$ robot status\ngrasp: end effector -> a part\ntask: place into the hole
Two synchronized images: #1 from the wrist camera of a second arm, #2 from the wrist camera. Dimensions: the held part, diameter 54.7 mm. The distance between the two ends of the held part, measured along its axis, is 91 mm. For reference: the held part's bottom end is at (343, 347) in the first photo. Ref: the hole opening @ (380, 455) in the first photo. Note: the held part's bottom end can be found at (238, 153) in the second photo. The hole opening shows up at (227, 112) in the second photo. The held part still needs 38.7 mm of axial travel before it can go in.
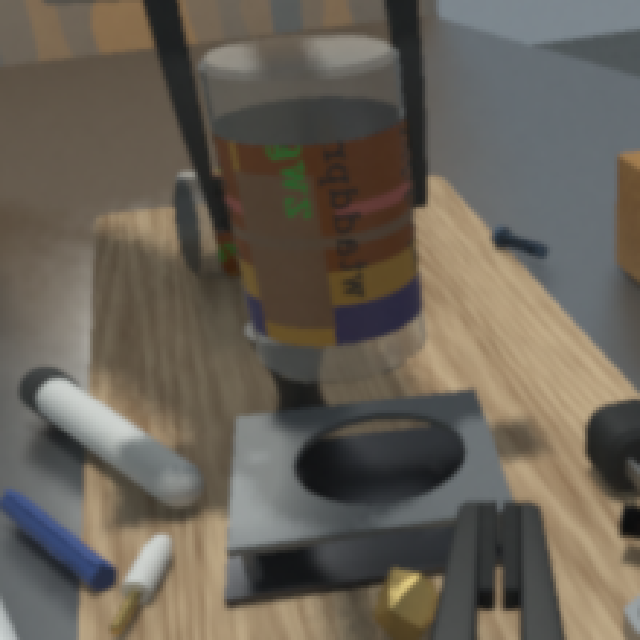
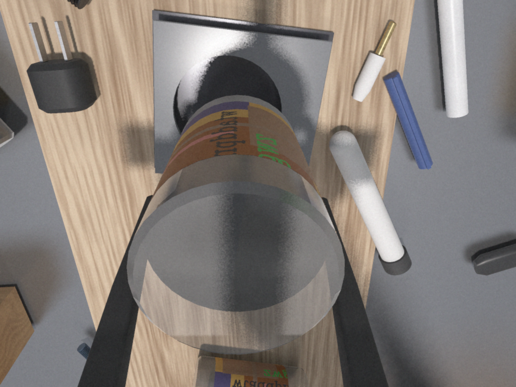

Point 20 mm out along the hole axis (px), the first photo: (373, 405)
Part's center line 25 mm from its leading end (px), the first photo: (332, 275)
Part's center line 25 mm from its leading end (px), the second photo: (238, 175)
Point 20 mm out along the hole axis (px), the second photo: (226, 123)
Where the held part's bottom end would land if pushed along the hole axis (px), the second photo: (239, 128)
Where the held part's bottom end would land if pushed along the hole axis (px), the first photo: (358, 446)
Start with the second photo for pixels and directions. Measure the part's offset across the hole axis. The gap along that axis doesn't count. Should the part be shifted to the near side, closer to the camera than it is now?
Yes
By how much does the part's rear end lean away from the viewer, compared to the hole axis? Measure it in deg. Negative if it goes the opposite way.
0
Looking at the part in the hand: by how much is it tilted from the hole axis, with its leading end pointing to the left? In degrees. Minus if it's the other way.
0
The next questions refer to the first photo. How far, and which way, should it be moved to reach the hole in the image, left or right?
7.1 mm right
